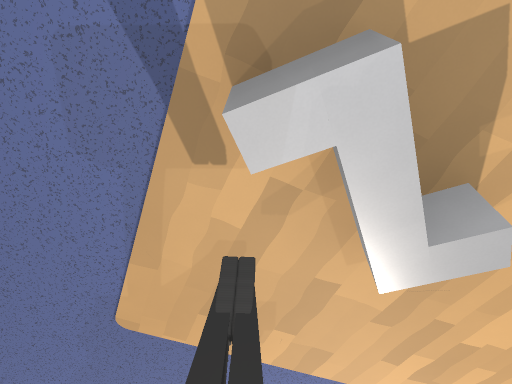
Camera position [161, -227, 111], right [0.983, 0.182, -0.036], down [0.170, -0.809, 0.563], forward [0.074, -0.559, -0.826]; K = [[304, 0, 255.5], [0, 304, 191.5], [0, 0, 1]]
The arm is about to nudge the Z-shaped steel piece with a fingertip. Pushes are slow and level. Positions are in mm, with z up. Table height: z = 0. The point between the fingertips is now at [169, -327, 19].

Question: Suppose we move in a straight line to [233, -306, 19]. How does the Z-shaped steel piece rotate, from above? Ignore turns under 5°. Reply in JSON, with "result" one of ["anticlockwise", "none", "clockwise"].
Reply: {"result": "anticlockwise"}

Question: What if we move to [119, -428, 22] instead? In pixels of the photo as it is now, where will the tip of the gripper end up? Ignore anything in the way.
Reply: [131, 366]

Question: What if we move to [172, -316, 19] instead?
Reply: [250, 245]
